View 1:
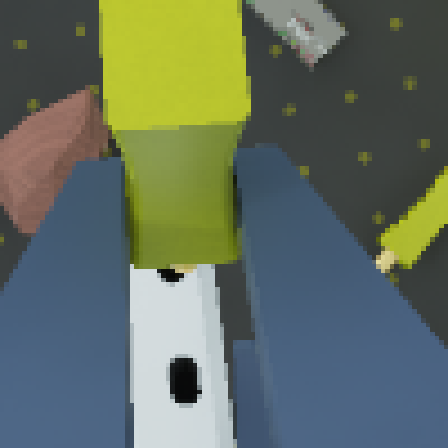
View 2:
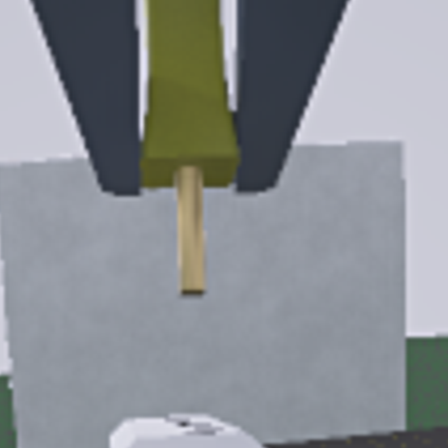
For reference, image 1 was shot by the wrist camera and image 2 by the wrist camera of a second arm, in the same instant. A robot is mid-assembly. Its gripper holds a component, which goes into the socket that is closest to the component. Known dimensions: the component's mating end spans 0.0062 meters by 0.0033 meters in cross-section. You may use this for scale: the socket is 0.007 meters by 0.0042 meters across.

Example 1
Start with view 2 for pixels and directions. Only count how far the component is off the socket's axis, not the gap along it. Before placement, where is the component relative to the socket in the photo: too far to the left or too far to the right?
It's too far to the right.
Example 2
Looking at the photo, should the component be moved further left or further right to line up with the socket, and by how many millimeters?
Further left, 2.3 mm
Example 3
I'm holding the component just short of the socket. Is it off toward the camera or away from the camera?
It's off toward the camera.
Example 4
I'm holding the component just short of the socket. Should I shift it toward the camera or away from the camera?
I should shift it away from the camera.
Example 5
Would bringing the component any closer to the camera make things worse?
Yes
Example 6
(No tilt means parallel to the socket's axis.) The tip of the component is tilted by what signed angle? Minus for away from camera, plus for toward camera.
+7°
